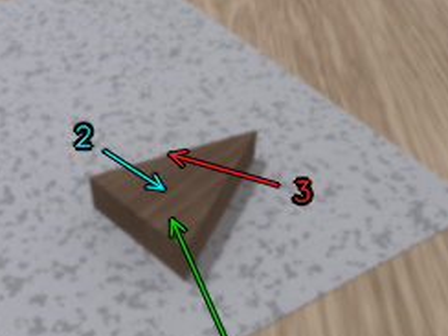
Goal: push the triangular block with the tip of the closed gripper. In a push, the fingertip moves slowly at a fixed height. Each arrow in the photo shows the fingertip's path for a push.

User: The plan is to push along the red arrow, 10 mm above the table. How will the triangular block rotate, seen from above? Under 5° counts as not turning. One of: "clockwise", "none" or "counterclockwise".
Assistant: counterclockwise
